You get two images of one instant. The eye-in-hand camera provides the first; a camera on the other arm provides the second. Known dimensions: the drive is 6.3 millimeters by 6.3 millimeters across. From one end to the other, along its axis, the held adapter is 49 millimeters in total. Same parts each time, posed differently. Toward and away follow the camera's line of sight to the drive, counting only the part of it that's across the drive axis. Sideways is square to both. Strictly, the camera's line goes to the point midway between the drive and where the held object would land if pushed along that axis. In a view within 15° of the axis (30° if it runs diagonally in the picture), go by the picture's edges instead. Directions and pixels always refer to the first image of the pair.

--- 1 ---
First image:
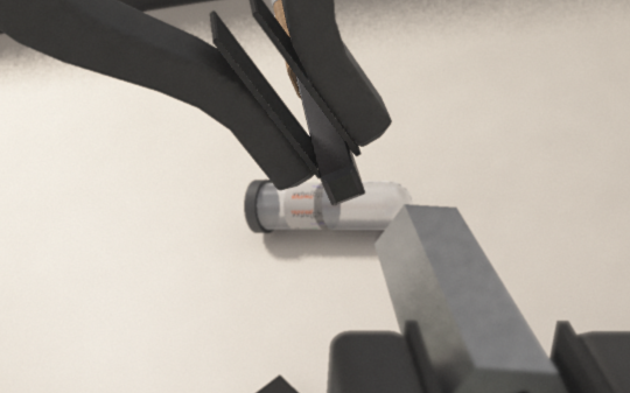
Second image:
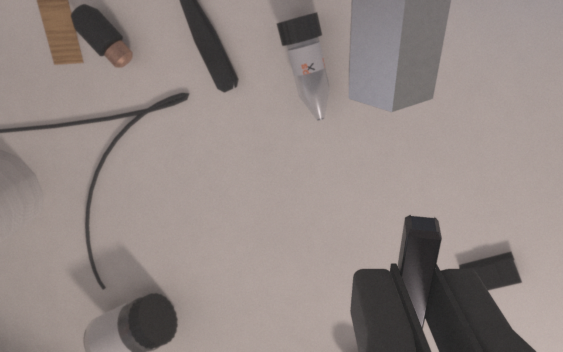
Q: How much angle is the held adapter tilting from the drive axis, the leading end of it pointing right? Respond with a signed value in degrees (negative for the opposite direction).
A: 0
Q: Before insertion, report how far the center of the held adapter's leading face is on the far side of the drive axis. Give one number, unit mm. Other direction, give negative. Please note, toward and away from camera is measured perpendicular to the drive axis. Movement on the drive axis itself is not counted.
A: -1.2
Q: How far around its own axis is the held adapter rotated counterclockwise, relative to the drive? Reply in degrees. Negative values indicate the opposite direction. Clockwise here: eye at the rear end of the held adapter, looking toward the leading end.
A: 4
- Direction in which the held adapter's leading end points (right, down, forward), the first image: [0.09, -0.25, 0.96]

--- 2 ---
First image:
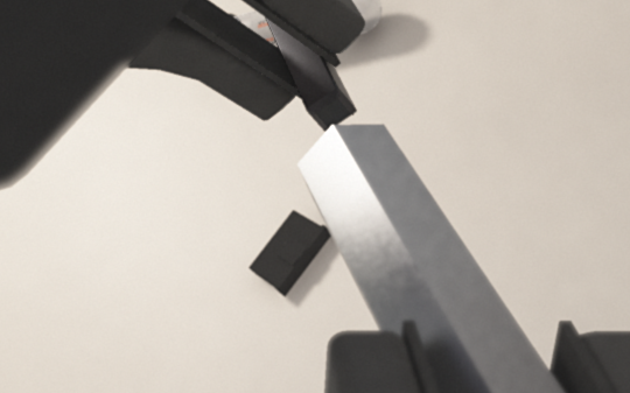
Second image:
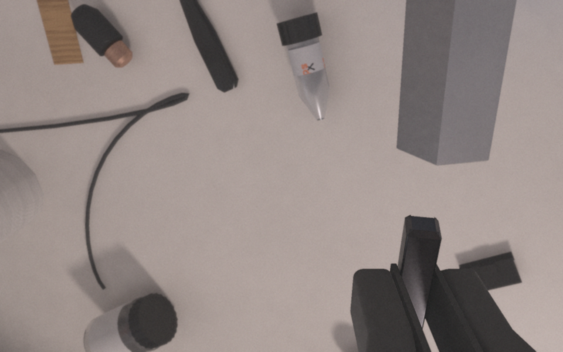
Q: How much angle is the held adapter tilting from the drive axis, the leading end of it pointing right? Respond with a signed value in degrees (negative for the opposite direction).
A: -3
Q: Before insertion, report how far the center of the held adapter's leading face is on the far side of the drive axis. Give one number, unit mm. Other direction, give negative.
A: -7.8
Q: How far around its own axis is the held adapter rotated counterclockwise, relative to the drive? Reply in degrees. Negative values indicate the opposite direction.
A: -15
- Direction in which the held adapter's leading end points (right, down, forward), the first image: [-0.21, -0.58, 0.78]

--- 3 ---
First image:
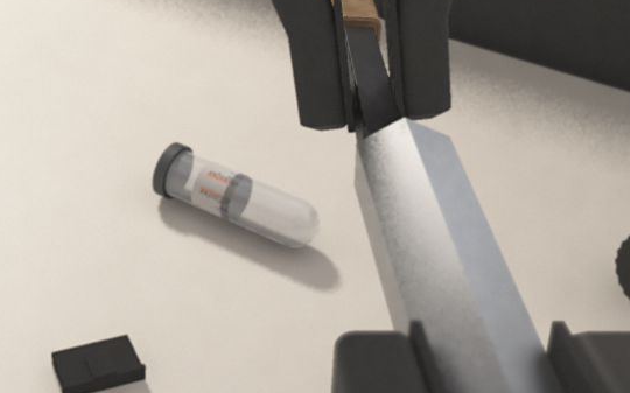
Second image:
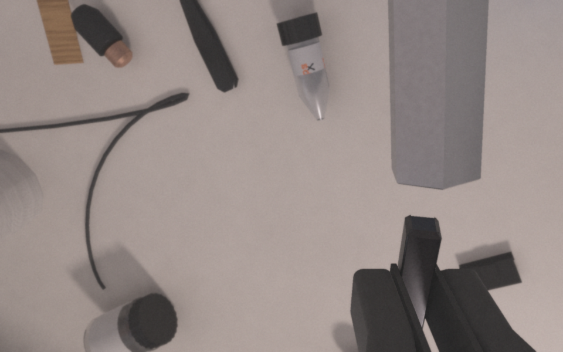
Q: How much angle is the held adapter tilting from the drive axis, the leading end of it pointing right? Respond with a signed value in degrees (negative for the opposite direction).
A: -3
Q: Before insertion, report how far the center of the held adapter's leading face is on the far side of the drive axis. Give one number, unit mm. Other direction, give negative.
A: -4.1
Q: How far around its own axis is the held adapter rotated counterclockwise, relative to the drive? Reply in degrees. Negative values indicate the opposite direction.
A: 4
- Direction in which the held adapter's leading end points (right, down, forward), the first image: [-0.03, -0.59, 0.81]
